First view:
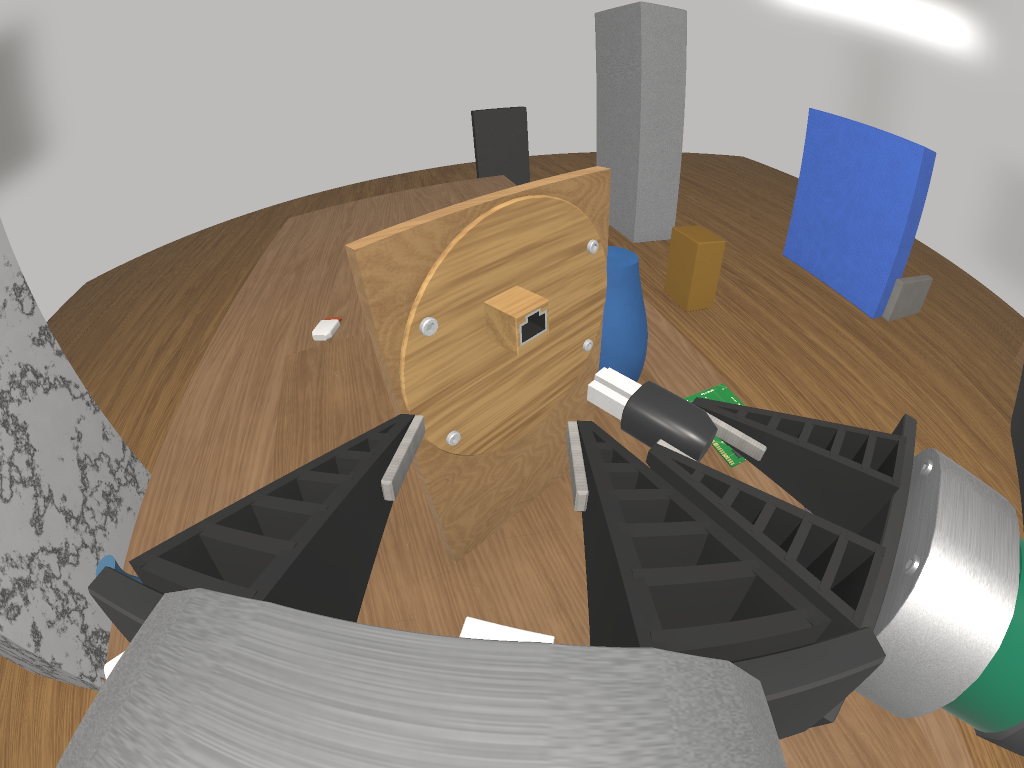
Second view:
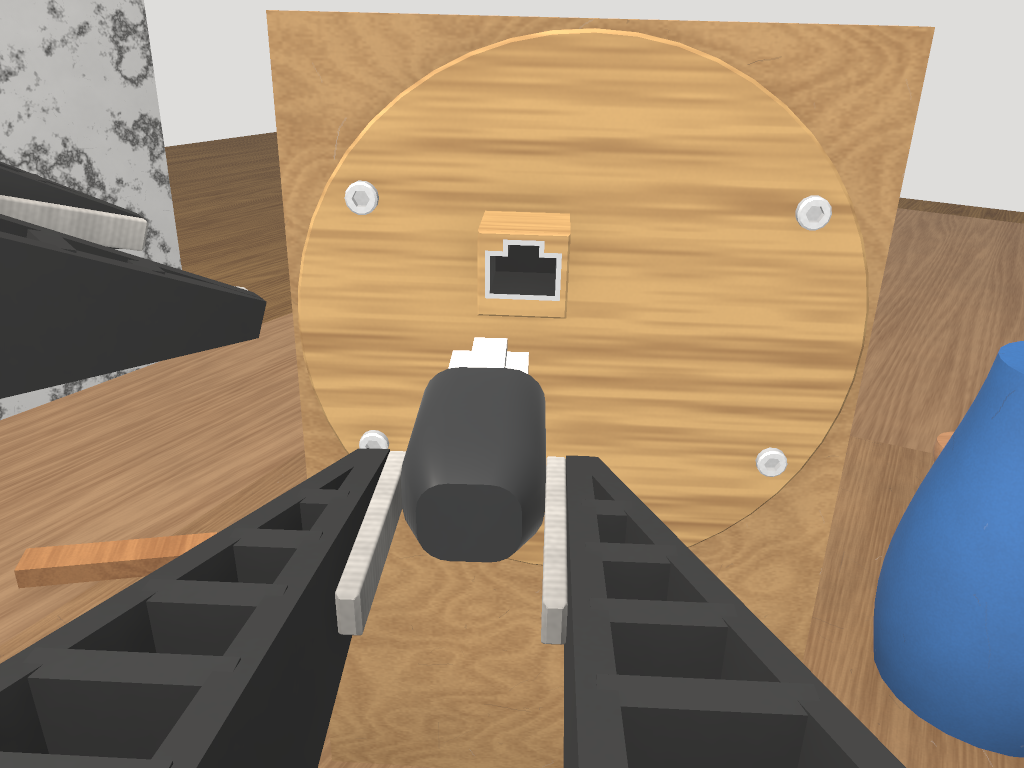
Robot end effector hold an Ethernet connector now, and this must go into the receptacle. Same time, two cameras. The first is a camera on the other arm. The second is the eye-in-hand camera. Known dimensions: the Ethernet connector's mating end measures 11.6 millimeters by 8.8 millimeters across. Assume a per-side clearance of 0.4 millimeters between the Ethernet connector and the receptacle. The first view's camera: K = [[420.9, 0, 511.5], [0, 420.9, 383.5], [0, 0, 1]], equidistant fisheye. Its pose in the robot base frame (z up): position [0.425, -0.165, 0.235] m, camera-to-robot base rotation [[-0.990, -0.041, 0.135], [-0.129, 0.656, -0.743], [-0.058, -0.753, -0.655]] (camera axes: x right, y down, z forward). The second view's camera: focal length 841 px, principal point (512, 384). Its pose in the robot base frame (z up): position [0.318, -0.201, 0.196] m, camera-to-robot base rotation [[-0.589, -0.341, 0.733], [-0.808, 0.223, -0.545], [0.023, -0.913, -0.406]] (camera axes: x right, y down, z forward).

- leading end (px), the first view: (597, 383)
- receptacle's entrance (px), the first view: (533, 327)
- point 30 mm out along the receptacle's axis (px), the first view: (599, 361)
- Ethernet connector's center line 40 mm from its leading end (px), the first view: (703, 444)
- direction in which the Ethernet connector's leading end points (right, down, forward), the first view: [-0.70, -0.45, 0.55]
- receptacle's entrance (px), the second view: (522, 276)
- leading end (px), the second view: (490, 370)
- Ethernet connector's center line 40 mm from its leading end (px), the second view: (470, 516)
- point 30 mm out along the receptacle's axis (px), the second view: (515, 331)
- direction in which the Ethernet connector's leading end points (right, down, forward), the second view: [0.04, -0.42, 0.91]
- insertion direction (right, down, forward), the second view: [0.05, -0.40, 0.91]
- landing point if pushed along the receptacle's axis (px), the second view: (503, 303)
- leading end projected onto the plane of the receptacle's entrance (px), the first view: (527, 344)
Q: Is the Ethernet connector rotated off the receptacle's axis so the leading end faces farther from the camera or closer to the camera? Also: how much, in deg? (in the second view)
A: closer, 1 degree
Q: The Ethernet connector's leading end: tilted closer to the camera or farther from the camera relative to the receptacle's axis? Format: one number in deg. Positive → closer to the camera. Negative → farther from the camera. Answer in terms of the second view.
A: 1
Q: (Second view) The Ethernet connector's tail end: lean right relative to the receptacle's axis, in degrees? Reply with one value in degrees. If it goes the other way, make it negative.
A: 1
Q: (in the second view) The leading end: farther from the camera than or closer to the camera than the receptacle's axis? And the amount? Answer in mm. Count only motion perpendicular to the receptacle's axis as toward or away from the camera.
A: farther, 6.0 mm
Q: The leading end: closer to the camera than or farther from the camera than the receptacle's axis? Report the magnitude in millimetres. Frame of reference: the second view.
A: farther, 6.0 mm
